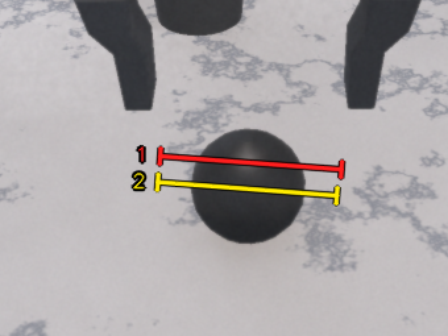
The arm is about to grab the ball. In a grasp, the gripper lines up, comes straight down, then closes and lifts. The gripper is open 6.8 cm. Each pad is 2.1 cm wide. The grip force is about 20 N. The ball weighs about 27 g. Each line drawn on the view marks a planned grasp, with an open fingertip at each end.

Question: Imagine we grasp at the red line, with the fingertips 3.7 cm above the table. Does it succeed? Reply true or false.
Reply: false
